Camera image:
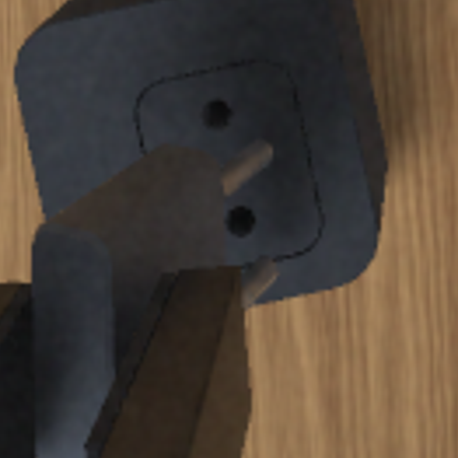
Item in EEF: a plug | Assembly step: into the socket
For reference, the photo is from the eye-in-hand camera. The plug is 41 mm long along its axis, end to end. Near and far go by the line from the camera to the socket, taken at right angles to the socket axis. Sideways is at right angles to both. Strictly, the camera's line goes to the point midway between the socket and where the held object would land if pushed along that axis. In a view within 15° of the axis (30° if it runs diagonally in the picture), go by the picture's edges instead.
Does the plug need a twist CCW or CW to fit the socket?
It needs a 7.7° twist CCW.
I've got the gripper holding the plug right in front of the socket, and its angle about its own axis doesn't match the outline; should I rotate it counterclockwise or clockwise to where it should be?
Rotate it 7.7° counterclockwise.
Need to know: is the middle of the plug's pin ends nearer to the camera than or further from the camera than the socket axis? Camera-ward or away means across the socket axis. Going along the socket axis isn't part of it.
further
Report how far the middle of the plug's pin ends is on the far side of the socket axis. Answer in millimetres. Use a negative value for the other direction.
1.8
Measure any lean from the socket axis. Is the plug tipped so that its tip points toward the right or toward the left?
Its tip points toward the right.
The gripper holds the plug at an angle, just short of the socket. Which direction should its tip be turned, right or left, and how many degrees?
Left, 23.6 degrees
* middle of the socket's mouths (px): (229, 168)
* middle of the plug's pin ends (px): (266, 208)
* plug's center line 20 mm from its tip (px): (185, 281)
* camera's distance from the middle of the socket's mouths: 17.9 cm
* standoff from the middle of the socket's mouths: 3.7 mm
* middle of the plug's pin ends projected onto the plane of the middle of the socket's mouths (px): (270, 194)
